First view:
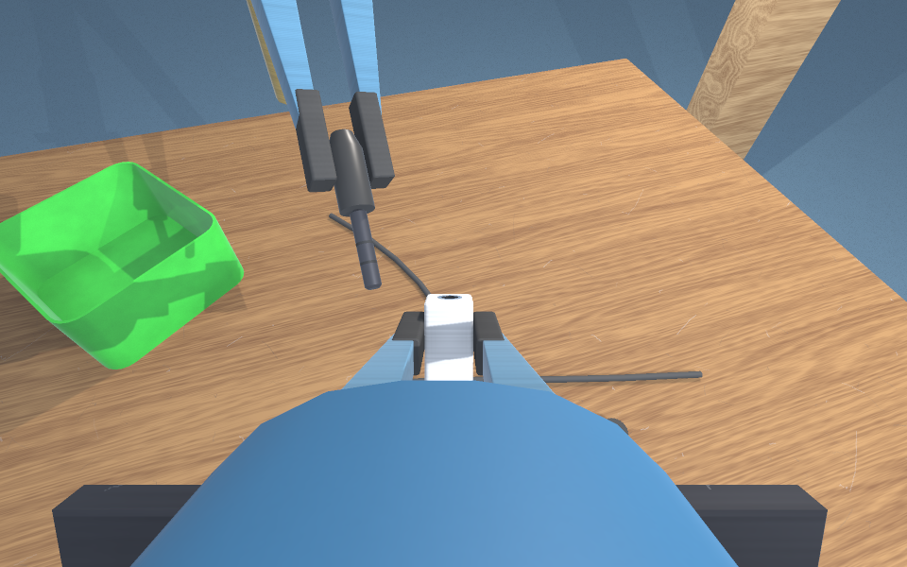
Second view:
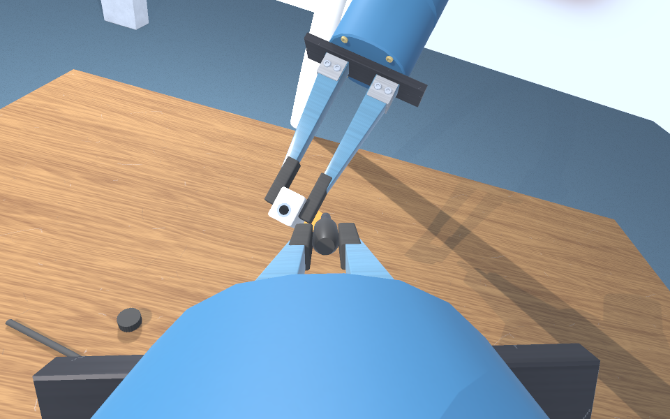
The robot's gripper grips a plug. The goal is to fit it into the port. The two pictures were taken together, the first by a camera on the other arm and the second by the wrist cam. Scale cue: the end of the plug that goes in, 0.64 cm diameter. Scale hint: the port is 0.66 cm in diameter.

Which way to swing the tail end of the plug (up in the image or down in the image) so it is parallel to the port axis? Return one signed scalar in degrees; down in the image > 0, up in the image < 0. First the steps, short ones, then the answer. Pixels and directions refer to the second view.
Tip at (325, 217)
50 mm back along its center line: (325, 240)
If it were straight, that would be at (316, 206)
The difference has a component of 32.9 px down in the image
At about 2.0 px/mm, that's 32.9 / 2.0 = 16.4 mm
Its tail end leans asin(16.4 / 50) = 19° that way, so its tip points up in the image
Final answer: -19

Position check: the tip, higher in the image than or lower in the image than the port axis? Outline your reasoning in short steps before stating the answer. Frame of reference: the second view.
Tip at (325, 217), port at (283, 210)
Gap along the axis ≈ 4.7 mm
Pushed straight in, it lands at (326, 217)
Its miss has a component of 8.1 px down in the image
Scale that way ≈ 1.5 px/mm
Offset = 8.1 / 1.5 = 5.4 mm
Final answer: lower

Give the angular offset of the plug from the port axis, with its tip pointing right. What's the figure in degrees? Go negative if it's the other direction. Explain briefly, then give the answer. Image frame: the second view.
Tip at (325, 217)
50 mm back along its center line: (325, 240)
If it were straight, that would be at (316, 206)
The difference has a component of 8.2 px right
At about 2.0 px/mm, that's 8.2 / 2.0 = 4.1 mm
Its tail end leans asin(4.1 / 50) = 5° that way, so its tip points left
Final answer: -5

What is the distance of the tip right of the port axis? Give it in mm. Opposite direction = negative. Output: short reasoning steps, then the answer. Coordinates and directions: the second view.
Tip at (325, 217), port at (283, 210)
Gap along the axis ≈ 4.7 mm
Pushed straight in, it lands at (326, 217)
Its miss has a component of 42.6 px right
Scale that way ≈ 1.5 px/mm
Offset = 42.6 / 1.5 = 28.4 mm
Final answer: 28.4
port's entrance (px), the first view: (449, 297)
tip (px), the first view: (373, 288)
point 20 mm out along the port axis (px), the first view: (449, 245)
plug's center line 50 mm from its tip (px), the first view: (347, 160)
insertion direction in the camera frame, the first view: [0.00, 0.99, 0.14]
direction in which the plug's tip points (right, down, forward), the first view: [0.22, 0.97, -0.12]
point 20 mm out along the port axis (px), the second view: (276, 205)
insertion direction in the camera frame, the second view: [0.06, 0.13, 0.99]
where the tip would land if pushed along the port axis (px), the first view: (374, 301)

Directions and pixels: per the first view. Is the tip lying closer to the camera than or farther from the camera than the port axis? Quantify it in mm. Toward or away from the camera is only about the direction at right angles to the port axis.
closer, 5.6 mm

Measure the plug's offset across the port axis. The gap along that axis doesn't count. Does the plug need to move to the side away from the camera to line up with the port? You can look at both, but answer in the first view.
Yes
